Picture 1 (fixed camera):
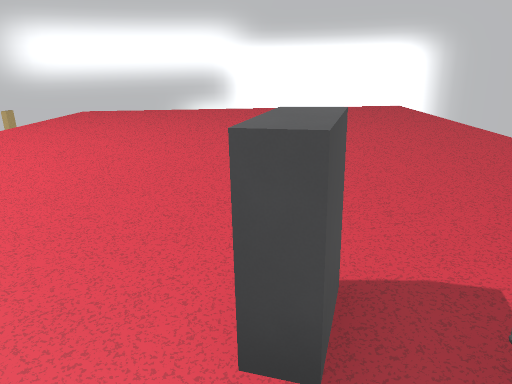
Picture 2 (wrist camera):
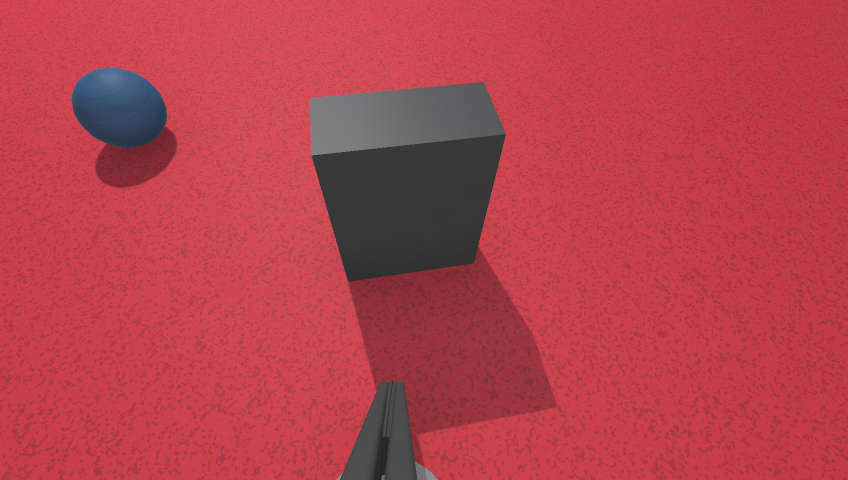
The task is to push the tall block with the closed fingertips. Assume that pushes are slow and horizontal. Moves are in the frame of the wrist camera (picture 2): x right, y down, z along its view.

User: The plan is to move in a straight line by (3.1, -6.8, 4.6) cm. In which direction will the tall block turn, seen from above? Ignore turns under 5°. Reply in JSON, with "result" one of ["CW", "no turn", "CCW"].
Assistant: {"result": "CCW"}

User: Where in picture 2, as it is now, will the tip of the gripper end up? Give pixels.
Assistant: (456, 237)

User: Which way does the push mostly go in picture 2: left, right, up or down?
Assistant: up
